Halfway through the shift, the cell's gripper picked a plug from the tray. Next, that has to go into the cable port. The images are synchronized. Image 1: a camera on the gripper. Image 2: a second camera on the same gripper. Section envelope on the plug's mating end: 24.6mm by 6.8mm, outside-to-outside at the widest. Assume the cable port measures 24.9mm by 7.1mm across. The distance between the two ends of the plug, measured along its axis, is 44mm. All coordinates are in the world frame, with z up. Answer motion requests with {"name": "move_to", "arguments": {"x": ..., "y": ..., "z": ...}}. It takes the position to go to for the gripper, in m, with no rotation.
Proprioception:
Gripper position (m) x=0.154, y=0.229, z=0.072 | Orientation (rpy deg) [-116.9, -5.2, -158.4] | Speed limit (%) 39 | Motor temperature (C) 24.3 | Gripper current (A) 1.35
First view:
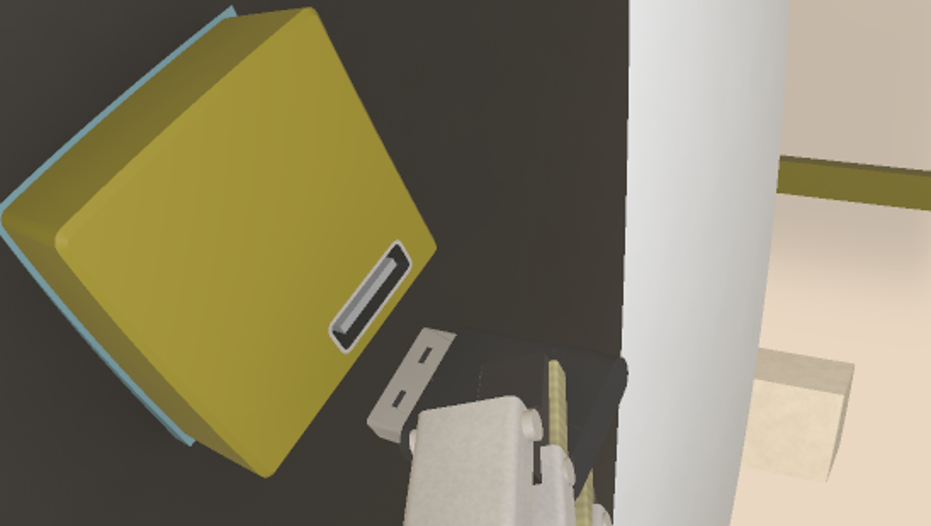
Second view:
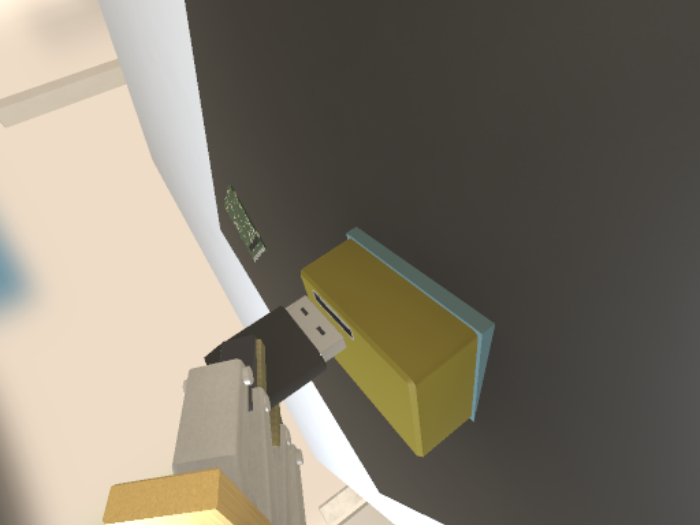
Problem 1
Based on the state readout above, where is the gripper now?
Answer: x=0.154, y=0.229, z=0.072

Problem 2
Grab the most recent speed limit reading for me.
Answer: 39%
